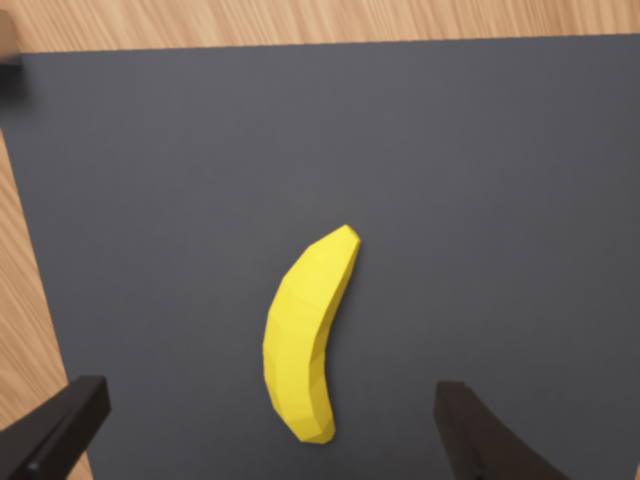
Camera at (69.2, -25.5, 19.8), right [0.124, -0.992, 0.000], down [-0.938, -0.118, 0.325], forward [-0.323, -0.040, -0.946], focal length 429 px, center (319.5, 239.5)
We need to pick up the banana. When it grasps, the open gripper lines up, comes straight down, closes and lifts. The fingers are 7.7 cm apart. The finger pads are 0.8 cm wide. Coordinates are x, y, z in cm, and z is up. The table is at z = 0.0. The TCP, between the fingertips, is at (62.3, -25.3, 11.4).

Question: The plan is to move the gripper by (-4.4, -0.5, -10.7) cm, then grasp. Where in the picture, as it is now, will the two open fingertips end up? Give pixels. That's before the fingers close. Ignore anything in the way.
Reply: (220, 324) and (372, 327)

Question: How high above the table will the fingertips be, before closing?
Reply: 0.7 cm

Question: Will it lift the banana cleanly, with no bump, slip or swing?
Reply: Yes
